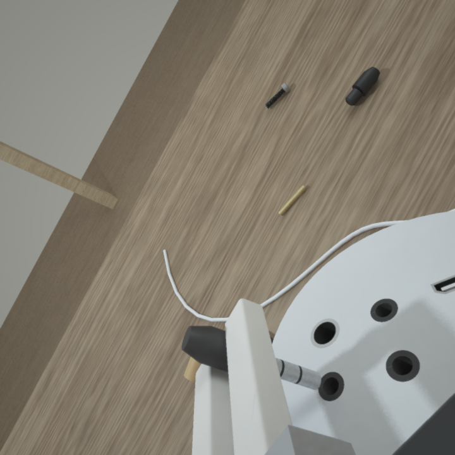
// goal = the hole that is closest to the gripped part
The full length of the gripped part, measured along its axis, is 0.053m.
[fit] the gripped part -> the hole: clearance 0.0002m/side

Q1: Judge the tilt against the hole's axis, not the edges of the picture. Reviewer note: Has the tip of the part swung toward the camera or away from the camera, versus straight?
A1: The tip has swung 9° toward the camera.
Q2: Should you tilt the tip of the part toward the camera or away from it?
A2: away
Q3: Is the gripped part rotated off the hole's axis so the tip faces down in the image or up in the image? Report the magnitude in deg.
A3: 20° up
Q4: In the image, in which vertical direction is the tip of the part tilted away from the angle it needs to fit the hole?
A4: Up
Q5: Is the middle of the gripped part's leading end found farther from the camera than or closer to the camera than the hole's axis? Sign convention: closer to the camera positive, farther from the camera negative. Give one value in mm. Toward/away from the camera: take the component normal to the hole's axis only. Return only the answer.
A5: -0.1
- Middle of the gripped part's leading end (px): (317, 381)
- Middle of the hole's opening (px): (330, 386)
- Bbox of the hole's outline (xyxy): [323, 377, 338, 395]
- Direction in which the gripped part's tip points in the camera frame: [0.90, 0.39, 0.21]
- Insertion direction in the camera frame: [0.67, 0.67, 0.32]
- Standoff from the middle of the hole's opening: 6.5 mm
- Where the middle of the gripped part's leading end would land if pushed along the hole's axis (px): (327, 390)
